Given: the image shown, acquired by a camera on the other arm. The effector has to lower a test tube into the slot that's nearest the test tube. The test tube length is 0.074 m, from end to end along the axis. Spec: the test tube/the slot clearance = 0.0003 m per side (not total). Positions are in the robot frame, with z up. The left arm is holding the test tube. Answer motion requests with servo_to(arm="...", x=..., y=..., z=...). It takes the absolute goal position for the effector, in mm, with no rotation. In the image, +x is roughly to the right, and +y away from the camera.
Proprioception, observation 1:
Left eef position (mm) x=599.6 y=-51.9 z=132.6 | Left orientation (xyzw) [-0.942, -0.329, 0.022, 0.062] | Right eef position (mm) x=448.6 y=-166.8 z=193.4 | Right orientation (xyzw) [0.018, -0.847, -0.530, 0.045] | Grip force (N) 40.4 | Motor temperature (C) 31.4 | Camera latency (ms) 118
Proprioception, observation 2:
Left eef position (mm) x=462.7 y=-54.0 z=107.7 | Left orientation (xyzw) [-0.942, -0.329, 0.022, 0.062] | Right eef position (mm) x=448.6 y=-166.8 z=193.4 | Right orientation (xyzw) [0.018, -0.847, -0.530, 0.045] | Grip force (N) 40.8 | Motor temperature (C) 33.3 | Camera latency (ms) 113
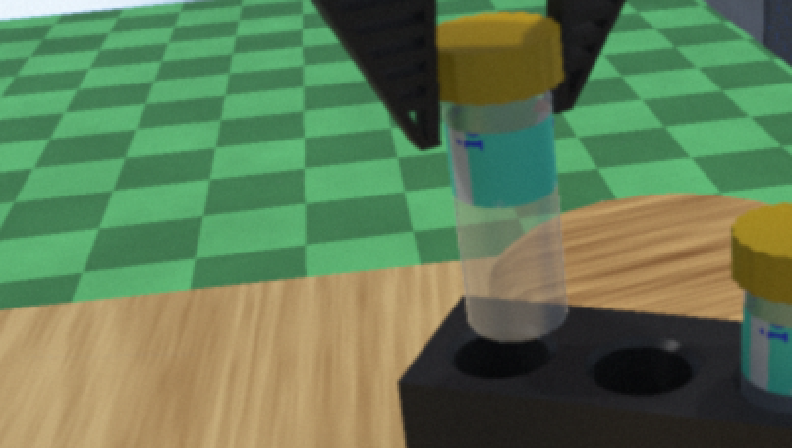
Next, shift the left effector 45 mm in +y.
servo_to(arm="left", x=462.7, y=-9.0, z=107.7)
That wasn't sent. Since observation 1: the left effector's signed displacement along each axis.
x=-136.9 y=-2.1 z=-24.9
